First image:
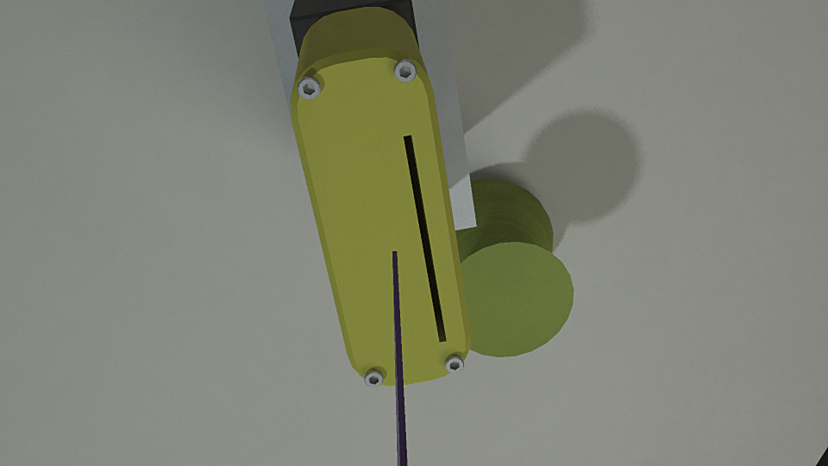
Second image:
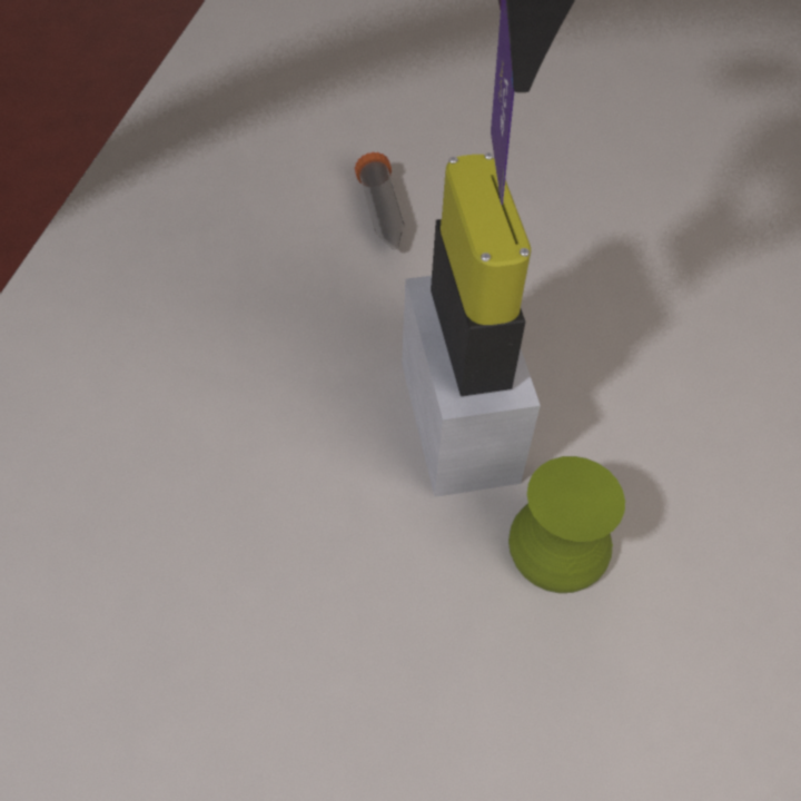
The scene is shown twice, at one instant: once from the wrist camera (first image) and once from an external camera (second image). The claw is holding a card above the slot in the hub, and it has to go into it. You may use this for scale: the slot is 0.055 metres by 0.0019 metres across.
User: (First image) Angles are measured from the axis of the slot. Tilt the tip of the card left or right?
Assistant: Left
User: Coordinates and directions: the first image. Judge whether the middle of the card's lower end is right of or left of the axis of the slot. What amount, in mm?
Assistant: left, 10.1 mm
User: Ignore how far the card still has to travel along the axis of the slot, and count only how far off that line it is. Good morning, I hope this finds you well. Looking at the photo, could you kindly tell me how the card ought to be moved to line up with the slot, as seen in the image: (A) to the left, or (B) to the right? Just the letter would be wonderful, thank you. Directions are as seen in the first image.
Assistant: B
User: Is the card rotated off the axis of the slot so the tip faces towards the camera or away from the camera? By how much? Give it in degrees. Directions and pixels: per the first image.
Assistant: 0 degrees
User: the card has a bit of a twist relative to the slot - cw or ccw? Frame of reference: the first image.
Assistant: cw
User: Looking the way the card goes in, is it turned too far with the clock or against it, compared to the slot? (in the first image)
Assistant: With it
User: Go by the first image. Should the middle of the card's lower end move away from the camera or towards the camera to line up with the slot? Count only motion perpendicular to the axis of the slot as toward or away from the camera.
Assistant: towards
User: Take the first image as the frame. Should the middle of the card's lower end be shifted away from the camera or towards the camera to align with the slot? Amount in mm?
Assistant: towards, 8.2 mm
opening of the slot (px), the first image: (426, 245)
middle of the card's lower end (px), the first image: (397, 371)
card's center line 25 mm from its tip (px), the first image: (400, 457)
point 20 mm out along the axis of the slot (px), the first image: (434, 287)
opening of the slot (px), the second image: (504, 208)
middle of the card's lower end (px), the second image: (496, 167)
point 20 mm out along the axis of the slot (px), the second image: (508, 179)
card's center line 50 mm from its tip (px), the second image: (504, 83)
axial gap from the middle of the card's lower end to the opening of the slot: 36.6 mm
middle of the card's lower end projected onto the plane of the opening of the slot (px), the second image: (489, 220)
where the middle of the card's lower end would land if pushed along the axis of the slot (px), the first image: (388, 281)
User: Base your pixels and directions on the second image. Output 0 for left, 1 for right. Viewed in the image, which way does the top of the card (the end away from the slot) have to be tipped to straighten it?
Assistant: 1
